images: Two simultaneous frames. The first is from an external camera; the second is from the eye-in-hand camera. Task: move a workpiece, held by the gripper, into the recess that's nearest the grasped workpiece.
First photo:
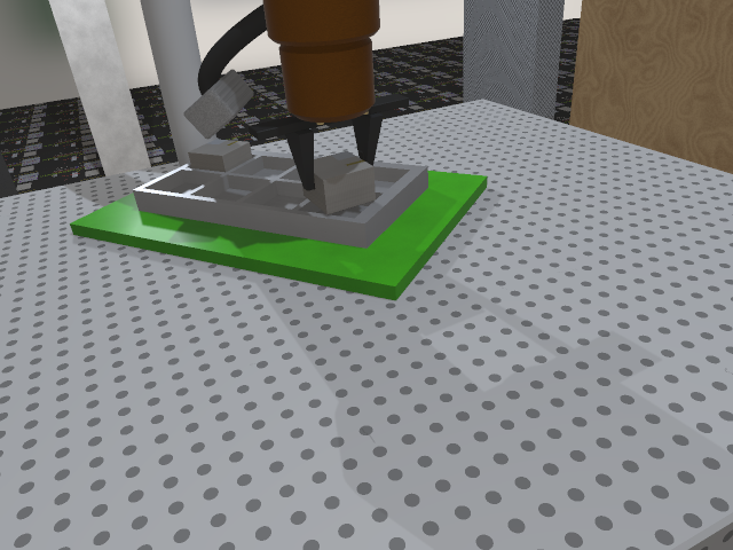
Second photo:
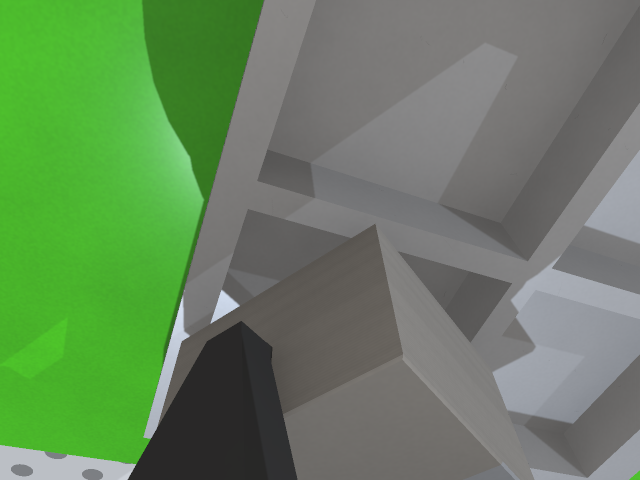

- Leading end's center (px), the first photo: (339, 198)
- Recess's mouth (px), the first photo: (341, 201)
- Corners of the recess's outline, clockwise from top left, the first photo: (297, 210), (329, 186), (383, 193), (354, 218)
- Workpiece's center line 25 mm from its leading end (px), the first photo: (336, 167)
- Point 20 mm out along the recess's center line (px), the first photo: (338, 176)
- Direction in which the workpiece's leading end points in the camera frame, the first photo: [0.06, 0.84, 0.54]
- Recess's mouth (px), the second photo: (337, 349)
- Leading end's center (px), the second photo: (341, 353)
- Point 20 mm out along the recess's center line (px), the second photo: (348, 442)
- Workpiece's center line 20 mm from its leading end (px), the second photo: (349, 452)
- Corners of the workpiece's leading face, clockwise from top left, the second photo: (182, 339), (375, 222), (490, 366), (318, 446)
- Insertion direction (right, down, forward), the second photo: [-0.07, -0.55, 0.83]
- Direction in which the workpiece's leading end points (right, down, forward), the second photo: [-0.03, -0.57, 0.82]
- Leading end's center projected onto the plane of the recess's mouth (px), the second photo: (340, 343)
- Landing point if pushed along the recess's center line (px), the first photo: (339, 201)
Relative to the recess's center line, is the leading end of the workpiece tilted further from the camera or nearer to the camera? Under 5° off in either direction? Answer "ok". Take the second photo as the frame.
ok
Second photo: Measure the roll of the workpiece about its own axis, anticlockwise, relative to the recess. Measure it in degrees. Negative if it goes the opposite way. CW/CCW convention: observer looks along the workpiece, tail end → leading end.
-34
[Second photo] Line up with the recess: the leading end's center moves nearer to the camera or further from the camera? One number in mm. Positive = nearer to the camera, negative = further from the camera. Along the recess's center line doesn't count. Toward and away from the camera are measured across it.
-1.4
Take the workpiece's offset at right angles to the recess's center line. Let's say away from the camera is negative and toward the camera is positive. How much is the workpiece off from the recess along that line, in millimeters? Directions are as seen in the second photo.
+1.4 mm
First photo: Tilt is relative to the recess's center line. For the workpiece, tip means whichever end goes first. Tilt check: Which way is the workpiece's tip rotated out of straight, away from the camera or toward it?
The tip is rotated 2° away from the camera.
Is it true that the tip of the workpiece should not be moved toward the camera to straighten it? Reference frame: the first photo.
No
